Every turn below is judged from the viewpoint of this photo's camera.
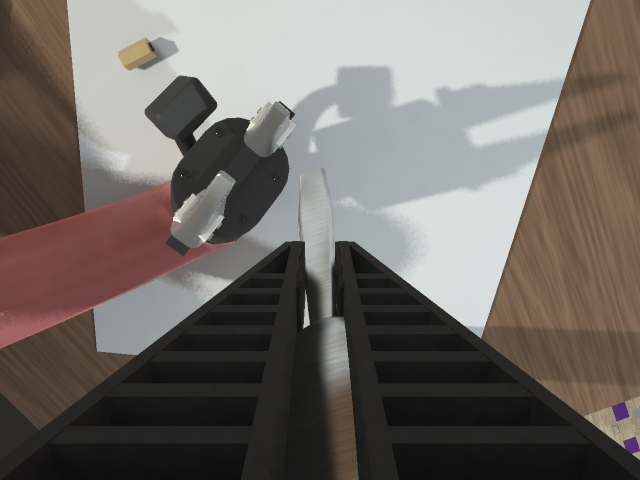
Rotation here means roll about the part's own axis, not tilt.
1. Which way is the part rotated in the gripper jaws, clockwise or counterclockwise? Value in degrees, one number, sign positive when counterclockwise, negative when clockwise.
20
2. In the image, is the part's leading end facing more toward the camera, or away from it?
away
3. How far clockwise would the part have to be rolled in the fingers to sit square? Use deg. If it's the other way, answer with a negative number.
20
